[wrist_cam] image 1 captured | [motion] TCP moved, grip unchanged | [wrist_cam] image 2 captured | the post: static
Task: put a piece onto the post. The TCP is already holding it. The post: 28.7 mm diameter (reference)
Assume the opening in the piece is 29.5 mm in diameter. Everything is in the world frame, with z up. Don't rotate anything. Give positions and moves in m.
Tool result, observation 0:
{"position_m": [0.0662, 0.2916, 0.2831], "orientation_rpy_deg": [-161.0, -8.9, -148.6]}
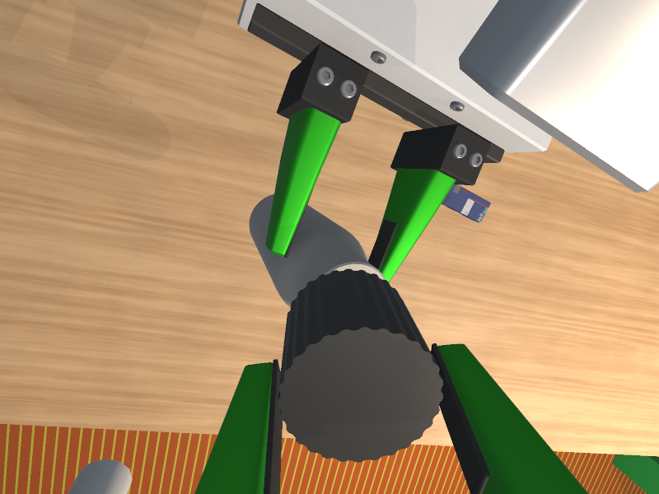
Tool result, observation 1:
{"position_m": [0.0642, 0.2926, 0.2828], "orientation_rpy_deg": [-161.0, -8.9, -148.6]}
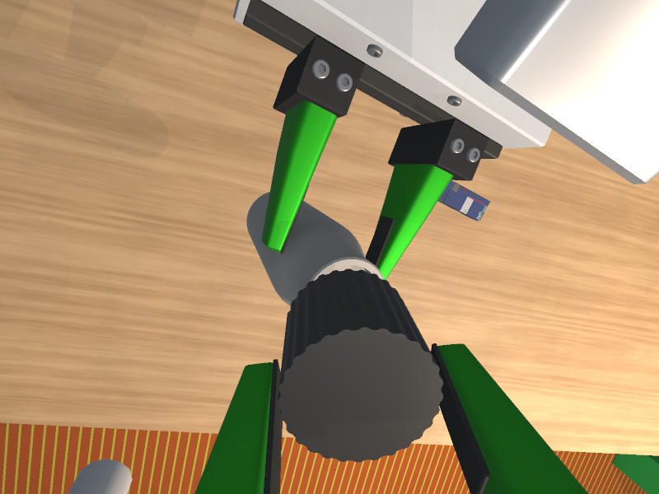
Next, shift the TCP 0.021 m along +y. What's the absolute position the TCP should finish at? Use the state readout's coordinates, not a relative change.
[0.0642, 0.3136, 0.2828]
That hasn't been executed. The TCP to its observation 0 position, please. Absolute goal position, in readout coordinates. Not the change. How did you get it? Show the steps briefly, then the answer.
Now at [0.0642, 0.2926, 0.2828]
Move by [0.0020, -0.0010, 0.0003]
x: 0.0642 + 0.0020 = 0.0662
y: 0.2926 - 0.0010 = 0.2916
z: 0.2828 + 0.0003 = 0.2831
Final answer: [0.0662, 0.2916, 0.2831]
